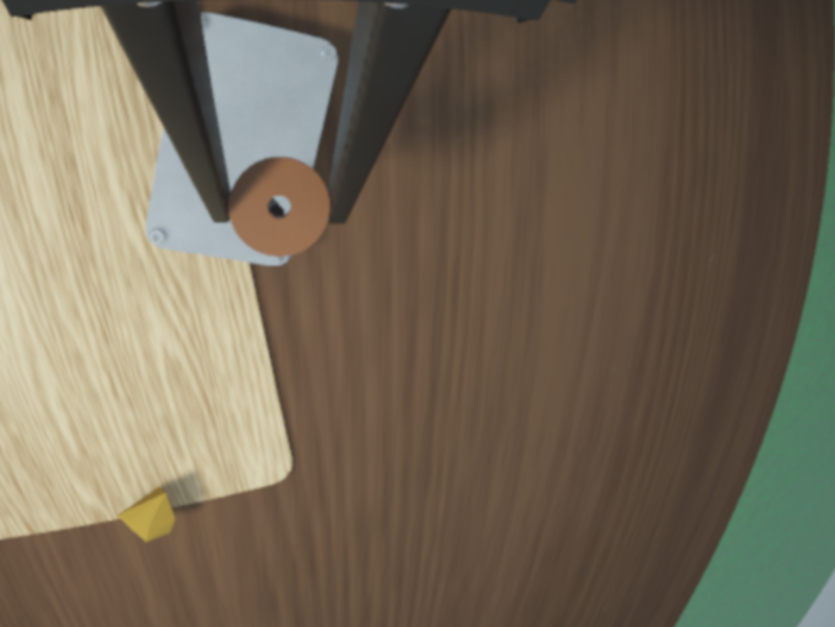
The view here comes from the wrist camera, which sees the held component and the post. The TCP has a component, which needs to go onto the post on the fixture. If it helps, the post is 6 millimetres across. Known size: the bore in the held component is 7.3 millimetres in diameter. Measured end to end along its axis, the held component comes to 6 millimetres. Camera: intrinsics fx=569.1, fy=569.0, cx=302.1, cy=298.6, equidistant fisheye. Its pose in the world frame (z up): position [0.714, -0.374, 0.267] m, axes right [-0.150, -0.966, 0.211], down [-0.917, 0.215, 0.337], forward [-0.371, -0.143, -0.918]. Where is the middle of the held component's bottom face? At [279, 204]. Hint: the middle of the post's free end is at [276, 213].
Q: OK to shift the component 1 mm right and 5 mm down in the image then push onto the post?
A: No. Tilt the component's tail end 11 deg right and 3 deg down in the image, pivoting on its leading end. Then make that move, and guide it straight on.

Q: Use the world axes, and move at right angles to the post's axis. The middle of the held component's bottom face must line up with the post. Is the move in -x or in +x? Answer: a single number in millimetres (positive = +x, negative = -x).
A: -5

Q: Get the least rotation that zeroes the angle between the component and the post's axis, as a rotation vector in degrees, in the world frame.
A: [10, -5, 0]

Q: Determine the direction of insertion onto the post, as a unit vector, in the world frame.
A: [0.00, 0.00, -1.00]

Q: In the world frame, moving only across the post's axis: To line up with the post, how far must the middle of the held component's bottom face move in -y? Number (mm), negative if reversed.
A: 0
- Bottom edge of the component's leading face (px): [279, 252]
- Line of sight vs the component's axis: 8 deg
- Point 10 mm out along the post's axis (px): [281, 219]
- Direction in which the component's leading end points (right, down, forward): [-0.03, -0.29, 0.96]
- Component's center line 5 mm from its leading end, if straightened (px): [282, 207]
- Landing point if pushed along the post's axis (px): [274, 199]
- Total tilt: 11 deg
